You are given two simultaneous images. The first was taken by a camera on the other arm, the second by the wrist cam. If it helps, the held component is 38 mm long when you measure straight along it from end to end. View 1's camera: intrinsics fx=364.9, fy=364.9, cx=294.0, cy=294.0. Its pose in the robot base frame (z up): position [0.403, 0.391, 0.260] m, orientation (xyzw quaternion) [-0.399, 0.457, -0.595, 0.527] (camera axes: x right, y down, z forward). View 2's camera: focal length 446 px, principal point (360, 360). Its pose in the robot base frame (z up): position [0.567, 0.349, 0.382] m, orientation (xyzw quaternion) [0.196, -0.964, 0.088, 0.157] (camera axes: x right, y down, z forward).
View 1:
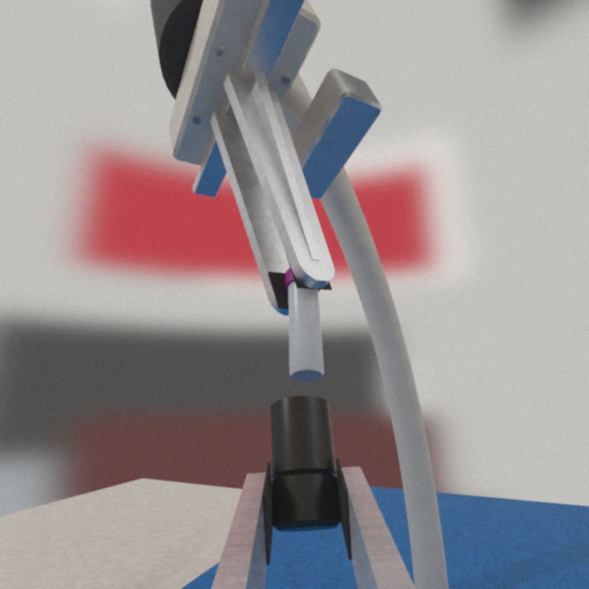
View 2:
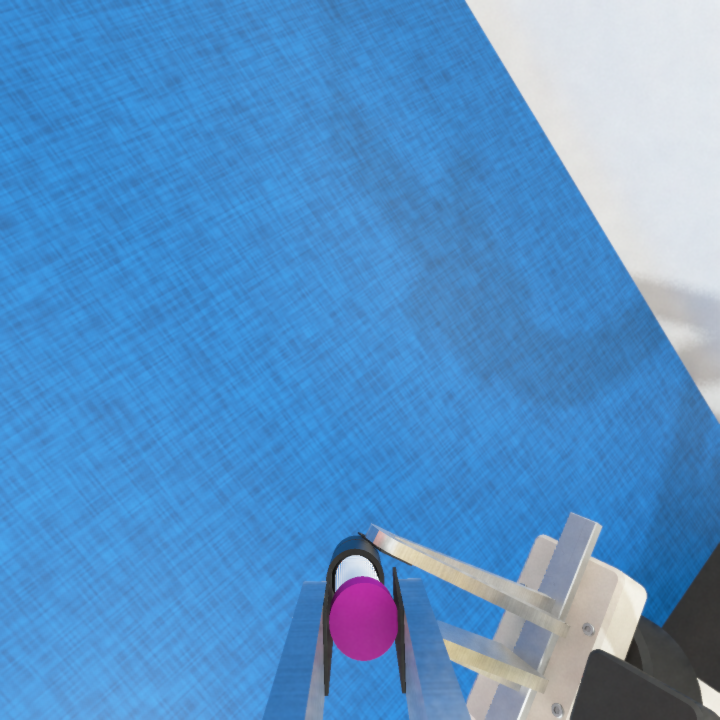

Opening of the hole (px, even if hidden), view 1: (299, 406)
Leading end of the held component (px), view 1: (306, 375)
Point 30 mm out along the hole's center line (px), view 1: (294, 317)
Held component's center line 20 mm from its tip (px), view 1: (304, 318)
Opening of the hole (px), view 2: (355, 580)
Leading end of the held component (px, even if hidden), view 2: (355, 576)
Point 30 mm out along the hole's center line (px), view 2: (354, 612)
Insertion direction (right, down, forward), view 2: [0.00, 0.25, 0.97]
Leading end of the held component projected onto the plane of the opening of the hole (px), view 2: (355, 568)
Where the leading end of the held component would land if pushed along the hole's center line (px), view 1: (309, 407)
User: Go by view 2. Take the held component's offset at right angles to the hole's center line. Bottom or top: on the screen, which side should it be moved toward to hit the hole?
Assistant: bottom
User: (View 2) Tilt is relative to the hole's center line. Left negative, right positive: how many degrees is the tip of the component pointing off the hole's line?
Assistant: -3°
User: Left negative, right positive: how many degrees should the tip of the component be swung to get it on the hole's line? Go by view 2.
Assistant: 3°
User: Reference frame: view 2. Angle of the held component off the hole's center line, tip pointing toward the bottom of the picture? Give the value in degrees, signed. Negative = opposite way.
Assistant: 1
